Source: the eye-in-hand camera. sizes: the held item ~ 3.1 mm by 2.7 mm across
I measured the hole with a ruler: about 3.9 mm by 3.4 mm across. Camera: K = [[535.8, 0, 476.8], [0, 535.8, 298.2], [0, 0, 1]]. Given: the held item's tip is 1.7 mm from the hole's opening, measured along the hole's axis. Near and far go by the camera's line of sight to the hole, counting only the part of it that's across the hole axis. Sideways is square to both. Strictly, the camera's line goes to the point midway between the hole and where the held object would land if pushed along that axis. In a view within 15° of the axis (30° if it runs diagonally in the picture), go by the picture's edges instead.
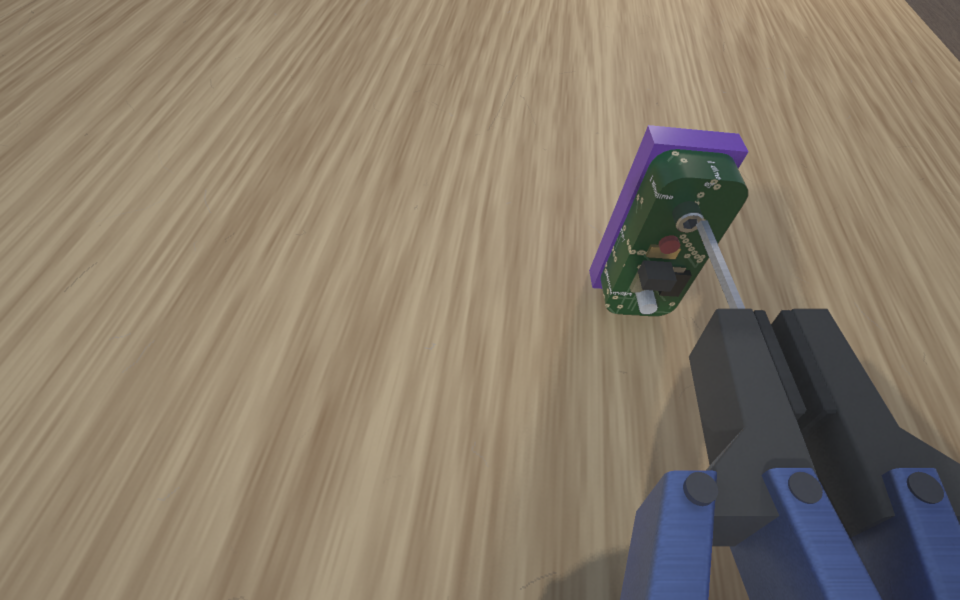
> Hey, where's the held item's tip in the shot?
[702, 224]

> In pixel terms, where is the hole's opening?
[690, 223]

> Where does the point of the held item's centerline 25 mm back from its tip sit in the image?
[734, 301]

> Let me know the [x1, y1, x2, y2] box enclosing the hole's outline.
[682, 218, 697, 229]

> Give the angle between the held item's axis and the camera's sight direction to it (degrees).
47°

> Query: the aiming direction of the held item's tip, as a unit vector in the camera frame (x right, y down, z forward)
[-0.01, -0.76, 0.65]

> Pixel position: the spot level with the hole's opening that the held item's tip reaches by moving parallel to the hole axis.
[700, 219]

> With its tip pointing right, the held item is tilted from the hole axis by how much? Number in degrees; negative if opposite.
-1

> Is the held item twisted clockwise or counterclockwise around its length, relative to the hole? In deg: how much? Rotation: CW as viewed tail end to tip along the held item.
Hard to tell from this view: somewhere between 2° counterclockwise and 31° counterclockwise. I'd look again from closer, or from another side.

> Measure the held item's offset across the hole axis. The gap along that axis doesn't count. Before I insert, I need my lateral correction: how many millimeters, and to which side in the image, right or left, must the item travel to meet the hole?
2.5 mm, left

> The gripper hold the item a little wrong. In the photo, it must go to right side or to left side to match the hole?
Left side
